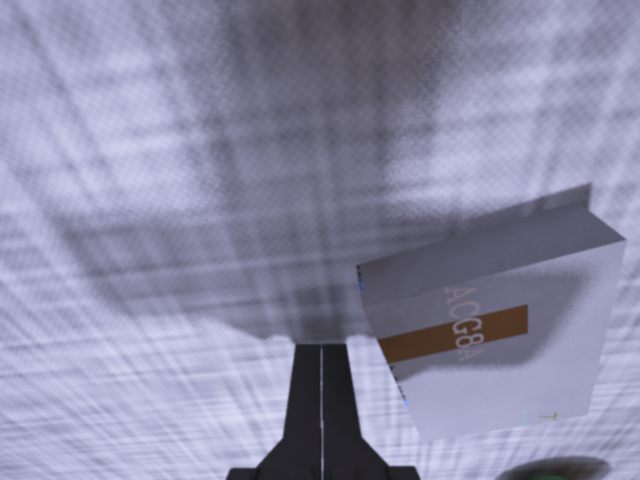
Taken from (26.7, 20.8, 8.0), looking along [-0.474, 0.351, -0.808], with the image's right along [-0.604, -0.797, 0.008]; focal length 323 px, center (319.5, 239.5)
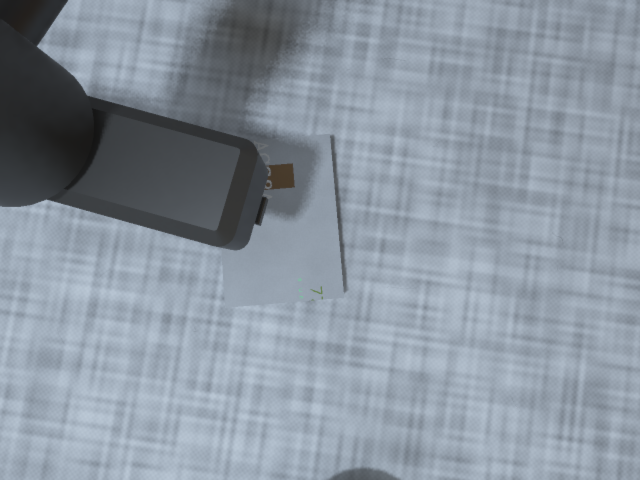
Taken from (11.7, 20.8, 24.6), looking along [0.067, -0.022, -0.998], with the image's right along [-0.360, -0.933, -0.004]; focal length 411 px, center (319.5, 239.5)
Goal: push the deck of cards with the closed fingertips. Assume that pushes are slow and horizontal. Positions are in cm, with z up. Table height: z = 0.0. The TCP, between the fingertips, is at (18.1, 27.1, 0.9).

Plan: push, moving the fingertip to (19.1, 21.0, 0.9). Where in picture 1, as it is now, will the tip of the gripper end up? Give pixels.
(469, 266)

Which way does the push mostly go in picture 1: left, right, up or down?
right

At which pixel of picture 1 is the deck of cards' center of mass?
(483, 347)

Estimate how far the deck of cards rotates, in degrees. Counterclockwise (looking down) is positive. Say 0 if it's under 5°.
-41
